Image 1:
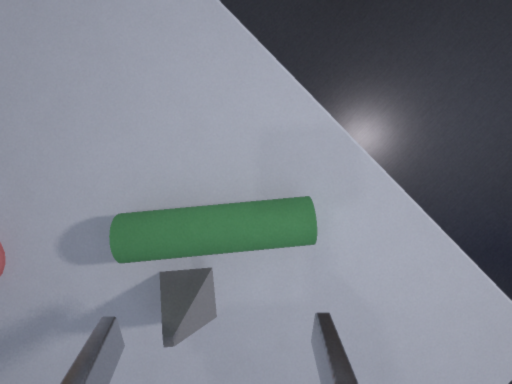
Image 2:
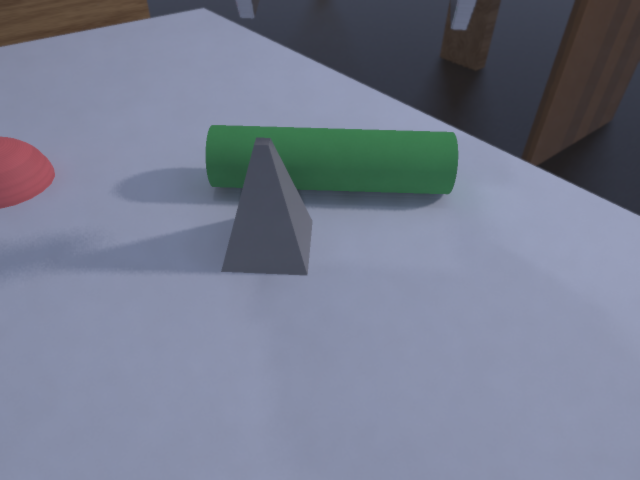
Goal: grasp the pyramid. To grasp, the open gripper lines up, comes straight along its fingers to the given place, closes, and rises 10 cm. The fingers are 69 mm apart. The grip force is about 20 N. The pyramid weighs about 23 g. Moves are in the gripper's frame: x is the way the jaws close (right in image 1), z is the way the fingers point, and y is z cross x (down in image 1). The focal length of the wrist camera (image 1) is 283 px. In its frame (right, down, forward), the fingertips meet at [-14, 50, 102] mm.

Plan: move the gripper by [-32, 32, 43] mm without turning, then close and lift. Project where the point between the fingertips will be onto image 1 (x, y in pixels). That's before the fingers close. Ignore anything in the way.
[168, 301]

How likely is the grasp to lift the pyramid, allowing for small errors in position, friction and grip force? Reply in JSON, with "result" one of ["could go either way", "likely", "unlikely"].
{"result": "could go either way"}

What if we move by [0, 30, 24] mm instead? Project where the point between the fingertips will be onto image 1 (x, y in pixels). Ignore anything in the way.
[225, 328]

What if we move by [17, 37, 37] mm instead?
[258, 316]
